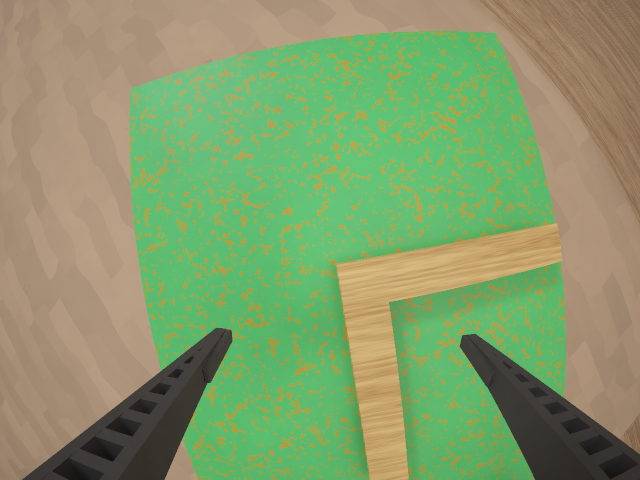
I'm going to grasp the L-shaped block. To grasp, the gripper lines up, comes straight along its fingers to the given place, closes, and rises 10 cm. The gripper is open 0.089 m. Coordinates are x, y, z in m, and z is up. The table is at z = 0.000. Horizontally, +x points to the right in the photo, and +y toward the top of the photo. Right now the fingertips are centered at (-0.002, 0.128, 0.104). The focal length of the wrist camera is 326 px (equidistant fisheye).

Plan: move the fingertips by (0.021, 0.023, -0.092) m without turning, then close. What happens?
A finger hits the L-shaped block on the way in.

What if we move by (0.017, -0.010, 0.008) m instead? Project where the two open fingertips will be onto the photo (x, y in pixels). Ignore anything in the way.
(272, 367) and (502, 364)

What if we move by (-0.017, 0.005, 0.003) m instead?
(188, 322) and (423, 334)
